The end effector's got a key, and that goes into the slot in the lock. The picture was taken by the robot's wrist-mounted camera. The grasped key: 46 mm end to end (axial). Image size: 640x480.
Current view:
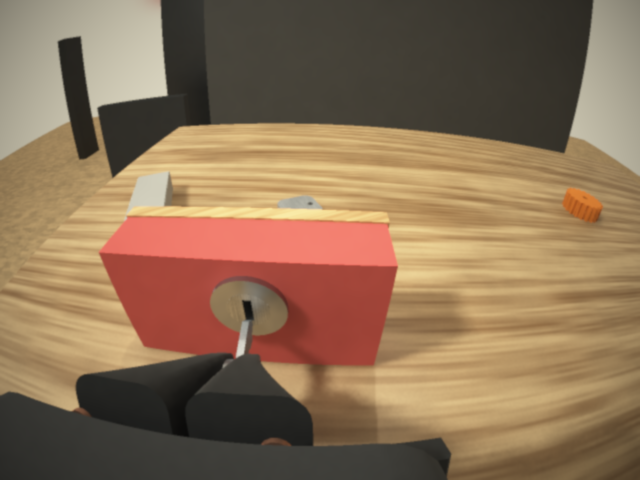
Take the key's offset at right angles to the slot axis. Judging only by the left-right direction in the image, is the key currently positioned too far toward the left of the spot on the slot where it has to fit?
No
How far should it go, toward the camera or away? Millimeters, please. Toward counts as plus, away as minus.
+6 mm
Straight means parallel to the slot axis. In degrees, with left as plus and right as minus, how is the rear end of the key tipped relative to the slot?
-3°
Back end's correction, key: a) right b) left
b
